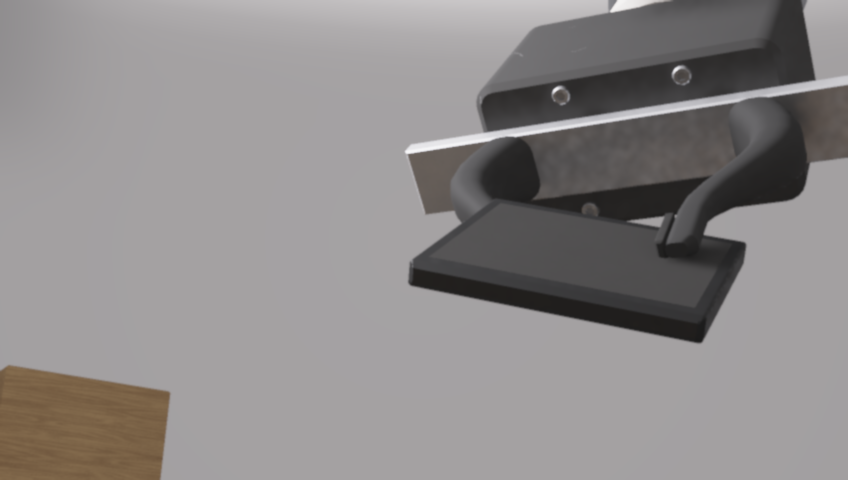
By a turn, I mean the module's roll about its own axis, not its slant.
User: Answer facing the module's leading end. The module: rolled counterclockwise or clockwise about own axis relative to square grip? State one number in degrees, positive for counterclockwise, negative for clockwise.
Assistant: -17
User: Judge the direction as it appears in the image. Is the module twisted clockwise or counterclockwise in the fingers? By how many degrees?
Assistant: 17° clockwise
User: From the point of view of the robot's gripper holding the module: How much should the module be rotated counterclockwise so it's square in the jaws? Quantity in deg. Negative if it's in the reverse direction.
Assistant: -17
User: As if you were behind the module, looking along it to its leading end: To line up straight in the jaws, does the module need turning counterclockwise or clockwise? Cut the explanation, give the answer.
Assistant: Clockwise
